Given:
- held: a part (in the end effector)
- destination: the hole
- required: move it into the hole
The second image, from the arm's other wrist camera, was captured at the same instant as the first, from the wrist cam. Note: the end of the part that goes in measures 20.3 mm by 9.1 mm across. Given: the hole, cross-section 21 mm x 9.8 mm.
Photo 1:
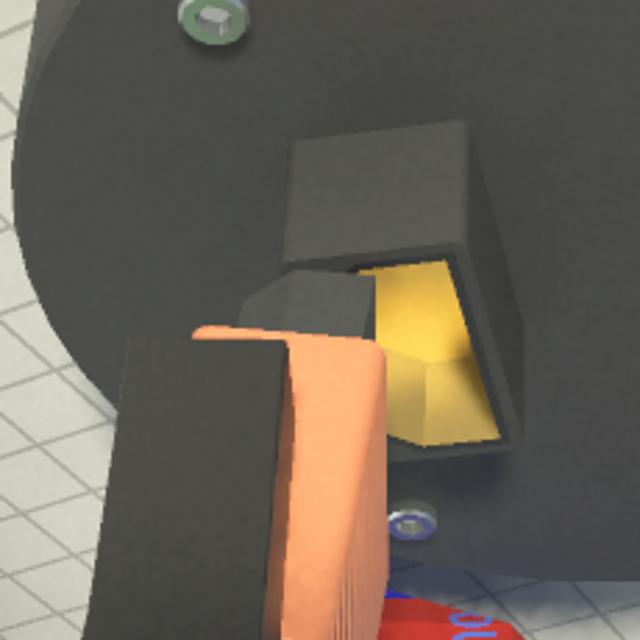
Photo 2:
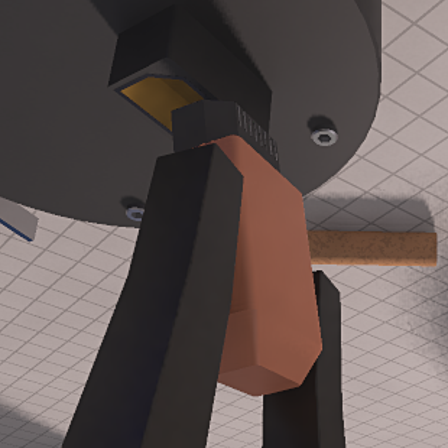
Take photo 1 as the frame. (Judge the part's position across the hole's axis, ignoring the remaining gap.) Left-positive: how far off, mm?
6.7 mm

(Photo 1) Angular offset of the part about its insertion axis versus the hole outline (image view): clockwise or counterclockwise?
clockwise

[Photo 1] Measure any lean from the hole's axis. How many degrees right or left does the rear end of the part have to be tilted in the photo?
5.9° right.

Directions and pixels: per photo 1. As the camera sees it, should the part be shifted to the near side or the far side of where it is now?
the far side

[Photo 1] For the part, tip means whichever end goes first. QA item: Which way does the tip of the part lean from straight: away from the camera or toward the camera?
The tip leans 10.9° away from the camera.
